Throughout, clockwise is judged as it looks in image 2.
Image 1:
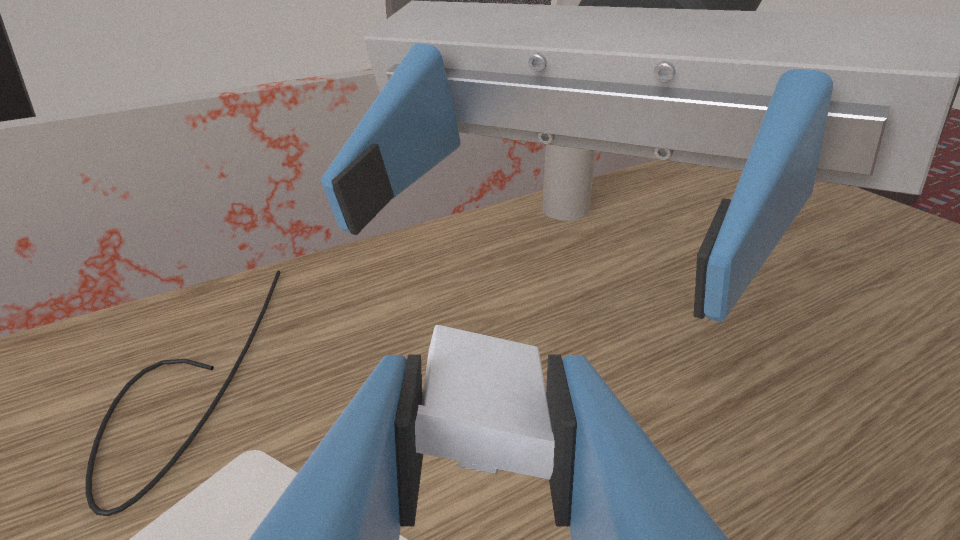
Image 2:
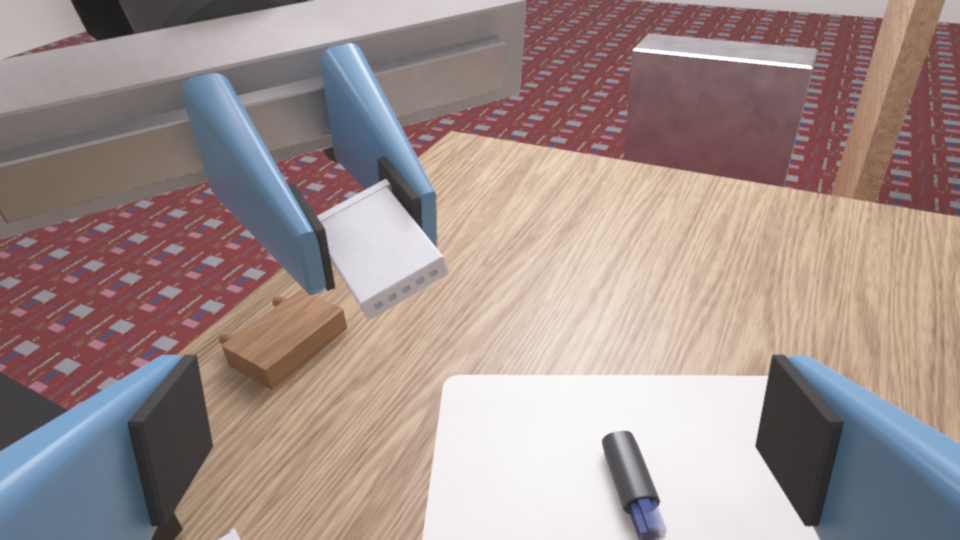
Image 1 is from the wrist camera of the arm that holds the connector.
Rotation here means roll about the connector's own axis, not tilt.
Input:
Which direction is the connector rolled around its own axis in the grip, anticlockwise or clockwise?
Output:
Anticlockwise

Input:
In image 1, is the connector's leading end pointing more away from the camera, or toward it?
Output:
Away

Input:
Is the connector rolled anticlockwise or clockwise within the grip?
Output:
Anticlockwise
